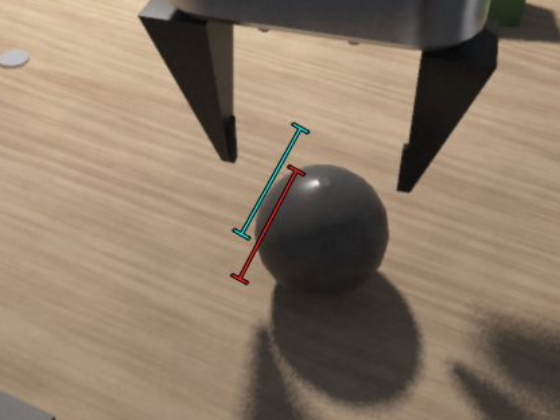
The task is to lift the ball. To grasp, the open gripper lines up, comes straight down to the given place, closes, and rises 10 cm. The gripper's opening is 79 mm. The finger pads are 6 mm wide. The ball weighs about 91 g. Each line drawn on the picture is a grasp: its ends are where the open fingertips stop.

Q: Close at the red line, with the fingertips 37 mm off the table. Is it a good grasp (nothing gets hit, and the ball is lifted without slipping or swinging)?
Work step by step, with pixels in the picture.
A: Open fingertips: (239, 278) and (296, 170)
Way in: clear.
The fingers overlap it by 20 mm from their tips.
They only catch its edge, so the first finger pushes it aside.
Answer: No
